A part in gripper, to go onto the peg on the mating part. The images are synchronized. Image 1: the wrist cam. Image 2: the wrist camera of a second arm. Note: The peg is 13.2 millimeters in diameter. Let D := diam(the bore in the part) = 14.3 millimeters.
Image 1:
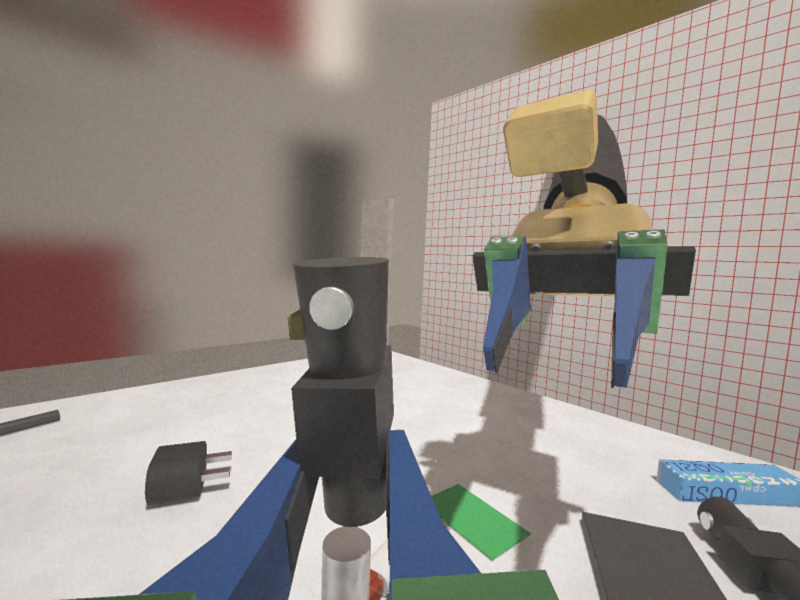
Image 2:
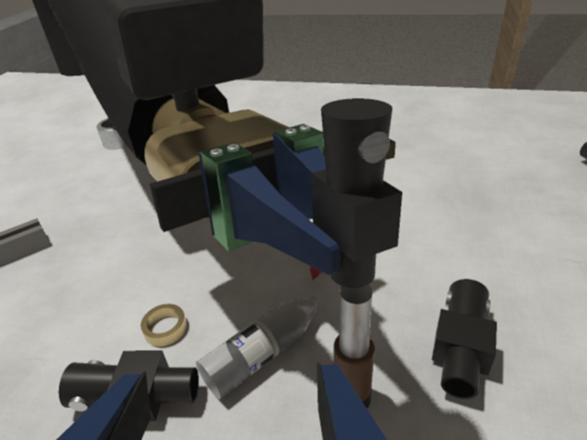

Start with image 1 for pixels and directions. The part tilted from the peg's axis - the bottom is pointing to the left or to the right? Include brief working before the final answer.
Bottom at (356, 502)
50 mm back along its center line: (345, 323)
If it were straight, that would be at (363, 319)
The difference has a component of 17.1 px to the left
At about 4.03 px/mm, that's 17.1 / 4.03 = 4.2 mm
Its back end leans asin(4.2 / 50) = 5° that way, so its bottom points to the right
Answer: Right
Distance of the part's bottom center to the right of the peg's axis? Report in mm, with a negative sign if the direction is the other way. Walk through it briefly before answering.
Bottom at (356, 502), peg at (346, 542)
Gap along the axis ≈ 11.6 mm
Pushed straight on, it lands at (355, 542)
Its miss has a component of 8.7 px to the right
Scale that way ≈ 3.7 px/mm
Offset = 8.7 / 3.7 = 2.4 mm
Answer: +2.4
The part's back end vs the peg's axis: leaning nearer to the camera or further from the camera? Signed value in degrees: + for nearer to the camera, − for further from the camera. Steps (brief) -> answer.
If it were straight, the part would be seen about 56° from end-on
It's seen about 51° from end-on
Its back end leans 56 - 51 = 5° nearer to the camera, so its bottom points further from the camera
Answer: +5
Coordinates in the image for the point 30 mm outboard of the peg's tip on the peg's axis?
(350, 437)
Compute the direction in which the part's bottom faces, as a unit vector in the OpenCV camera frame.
[0.03, 0.98, 0.20]
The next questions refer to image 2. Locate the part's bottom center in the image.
(352, 274)
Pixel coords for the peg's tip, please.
(356, 291)
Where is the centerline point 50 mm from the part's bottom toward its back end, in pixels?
(355, 153)
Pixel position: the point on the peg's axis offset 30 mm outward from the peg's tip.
(358, 235)
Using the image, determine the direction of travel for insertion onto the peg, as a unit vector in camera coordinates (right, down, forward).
[0.06, 0.79, 0.61]
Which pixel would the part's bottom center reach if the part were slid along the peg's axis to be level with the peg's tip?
(351, 294)
